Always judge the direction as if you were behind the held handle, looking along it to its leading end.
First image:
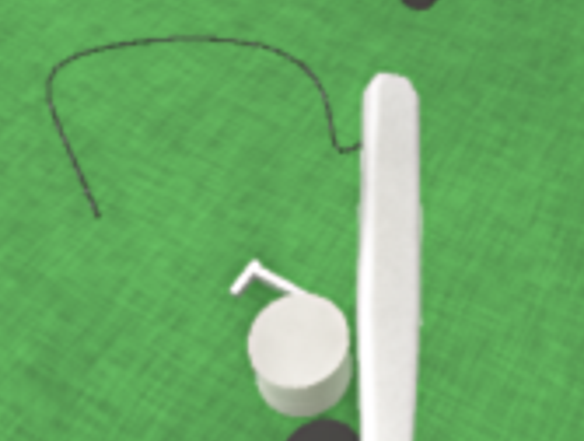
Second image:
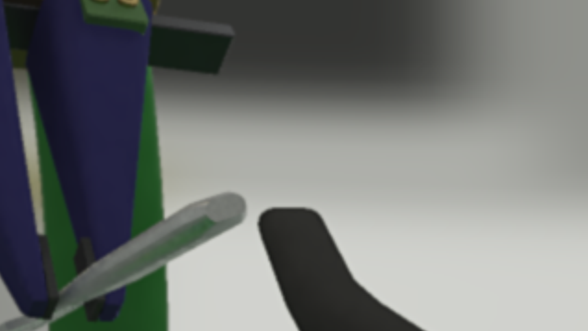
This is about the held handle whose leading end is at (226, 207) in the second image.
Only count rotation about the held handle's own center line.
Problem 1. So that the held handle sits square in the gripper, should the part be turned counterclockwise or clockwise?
Counterclockwise

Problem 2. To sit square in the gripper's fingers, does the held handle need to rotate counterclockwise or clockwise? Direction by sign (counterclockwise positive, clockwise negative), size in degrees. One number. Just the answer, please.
21

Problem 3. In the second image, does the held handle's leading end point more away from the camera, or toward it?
Toward
